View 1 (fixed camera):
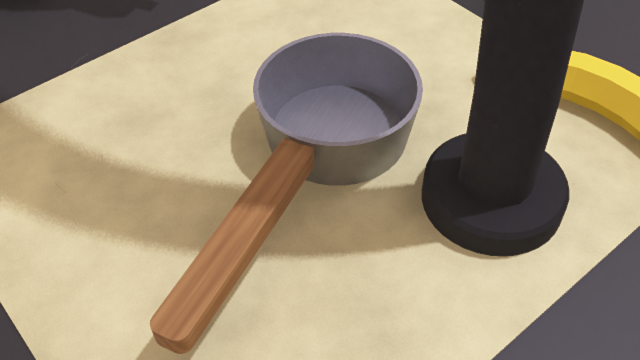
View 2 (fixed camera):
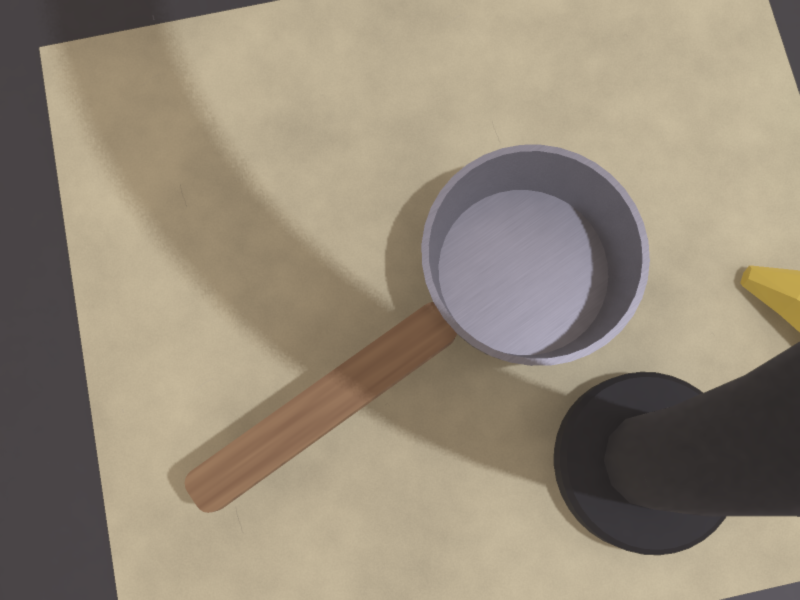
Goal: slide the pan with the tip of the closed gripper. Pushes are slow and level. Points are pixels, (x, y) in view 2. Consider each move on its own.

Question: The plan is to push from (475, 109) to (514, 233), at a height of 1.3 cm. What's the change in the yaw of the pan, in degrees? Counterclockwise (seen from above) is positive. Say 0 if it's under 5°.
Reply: -13

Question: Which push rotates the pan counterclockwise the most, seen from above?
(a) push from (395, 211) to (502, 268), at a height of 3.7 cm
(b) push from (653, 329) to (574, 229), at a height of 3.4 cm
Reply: (b)
